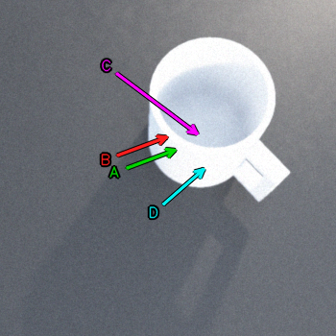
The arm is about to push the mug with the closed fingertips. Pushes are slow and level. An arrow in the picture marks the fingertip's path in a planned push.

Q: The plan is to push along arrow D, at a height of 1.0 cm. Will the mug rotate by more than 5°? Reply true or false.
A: true
